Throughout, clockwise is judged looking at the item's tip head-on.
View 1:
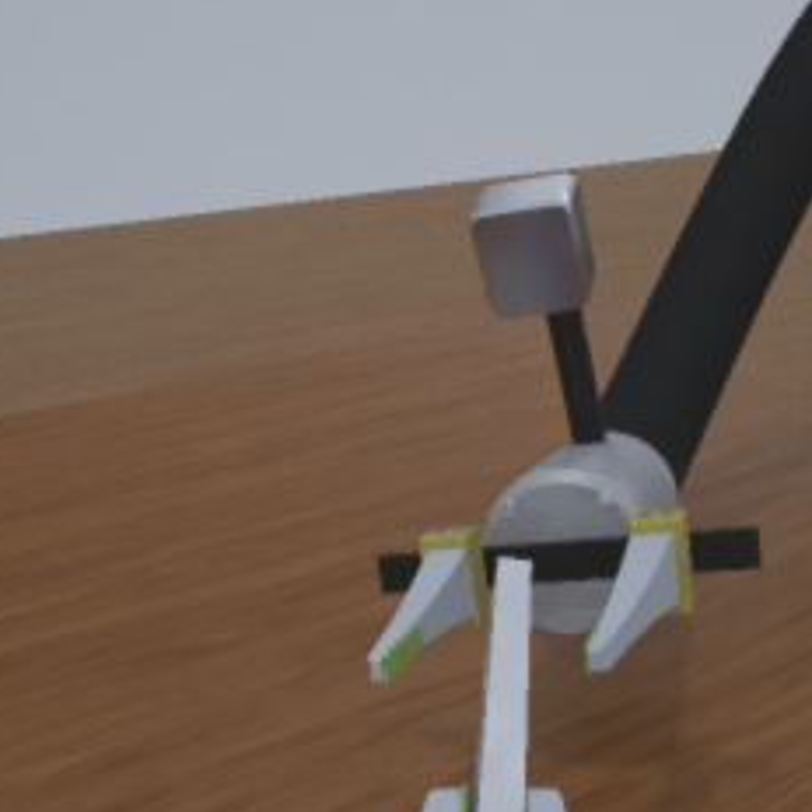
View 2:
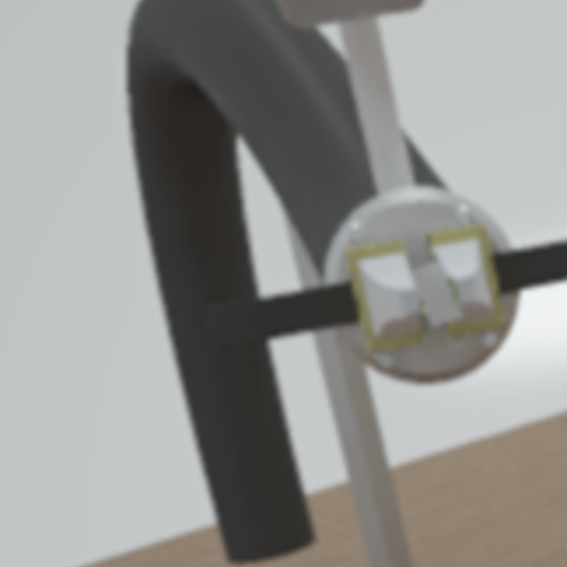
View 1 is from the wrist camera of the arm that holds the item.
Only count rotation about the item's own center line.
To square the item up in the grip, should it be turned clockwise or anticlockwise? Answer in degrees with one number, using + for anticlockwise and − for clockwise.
-8.8

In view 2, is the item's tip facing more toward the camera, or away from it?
Toward
